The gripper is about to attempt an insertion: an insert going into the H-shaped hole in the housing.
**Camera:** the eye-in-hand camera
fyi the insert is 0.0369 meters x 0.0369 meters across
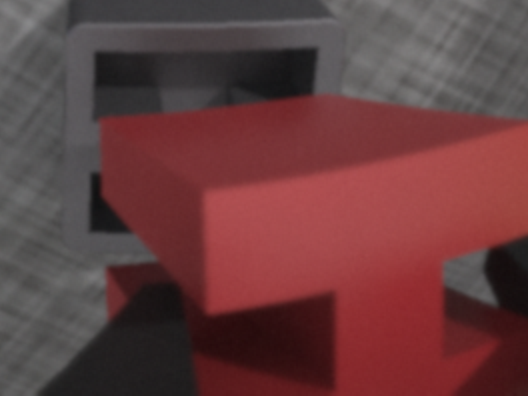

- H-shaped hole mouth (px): (201, 147)
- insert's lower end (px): (222, 218)
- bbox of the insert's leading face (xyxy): [99, 96, 333, 333]
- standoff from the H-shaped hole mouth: 19.6 mm
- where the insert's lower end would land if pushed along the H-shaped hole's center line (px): (206, 159)

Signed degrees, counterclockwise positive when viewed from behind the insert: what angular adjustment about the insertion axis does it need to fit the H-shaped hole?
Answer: -2.0

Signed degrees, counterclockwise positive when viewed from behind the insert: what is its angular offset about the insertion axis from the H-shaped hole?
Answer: +2.0

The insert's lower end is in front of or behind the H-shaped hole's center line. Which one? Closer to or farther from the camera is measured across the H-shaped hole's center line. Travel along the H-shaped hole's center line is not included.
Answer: behind

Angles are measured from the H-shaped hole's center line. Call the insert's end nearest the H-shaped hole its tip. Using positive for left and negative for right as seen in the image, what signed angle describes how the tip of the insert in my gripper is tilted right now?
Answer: 13.7°

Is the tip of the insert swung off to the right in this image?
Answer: No.

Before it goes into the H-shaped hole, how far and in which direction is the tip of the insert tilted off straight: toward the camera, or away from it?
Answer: 16.6° away from the camera

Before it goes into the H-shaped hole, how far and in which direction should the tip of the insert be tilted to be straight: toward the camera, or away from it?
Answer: 16.6° toward the camera
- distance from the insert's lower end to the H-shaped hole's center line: 2.8 mm
